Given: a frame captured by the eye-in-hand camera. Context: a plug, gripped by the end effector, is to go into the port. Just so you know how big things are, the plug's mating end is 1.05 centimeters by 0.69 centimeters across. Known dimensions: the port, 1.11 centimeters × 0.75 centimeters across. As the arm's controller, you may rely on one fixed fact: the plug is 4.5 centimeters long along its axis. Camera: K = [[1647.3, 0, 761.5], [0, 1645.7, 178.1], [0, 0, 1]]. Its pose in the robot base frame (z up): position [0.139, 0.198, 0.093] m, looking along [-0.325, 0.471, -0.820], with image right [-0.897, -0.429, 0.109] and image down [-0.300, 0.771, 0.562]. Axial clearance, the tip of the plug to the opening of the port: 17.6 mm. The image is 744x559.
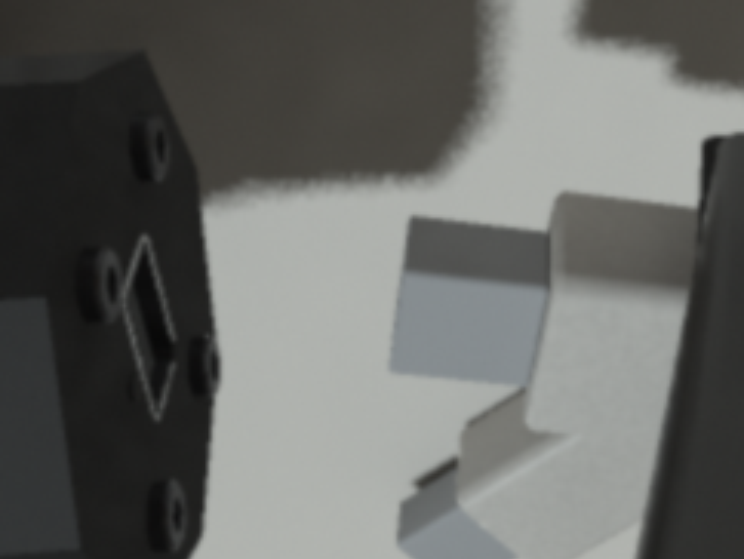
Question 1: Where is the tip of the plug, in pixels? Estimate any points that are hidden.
[398, 294]
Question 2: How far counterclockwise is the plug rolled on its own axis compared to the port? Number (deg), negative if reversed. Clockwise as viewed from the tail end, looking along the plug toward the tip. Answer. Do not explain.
+4
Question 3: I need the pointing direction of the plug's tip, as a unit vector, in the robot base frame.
[0.98, 0.21, 0.00]
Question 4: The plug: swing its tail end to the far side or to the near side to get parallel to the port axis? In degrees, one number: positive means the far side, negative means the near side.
-8
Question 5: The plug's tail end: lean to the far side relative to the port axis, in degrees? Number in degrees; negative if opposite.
+8
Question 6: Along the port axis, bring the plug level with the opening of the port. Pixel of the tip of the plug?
[157, 310]
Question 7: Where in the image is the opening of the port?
[150, 327]
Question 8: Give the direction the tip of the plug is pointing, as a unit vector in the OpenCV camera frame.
[-0.97, -0.13, -0.22]
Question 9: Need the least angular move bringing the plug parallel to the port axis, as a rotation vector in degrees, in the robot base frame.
[0, 0, 13]
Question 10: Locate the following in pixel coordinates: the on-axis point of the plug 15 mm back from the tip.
[596, 316]
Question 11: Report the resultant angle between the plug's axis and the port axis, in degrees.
13
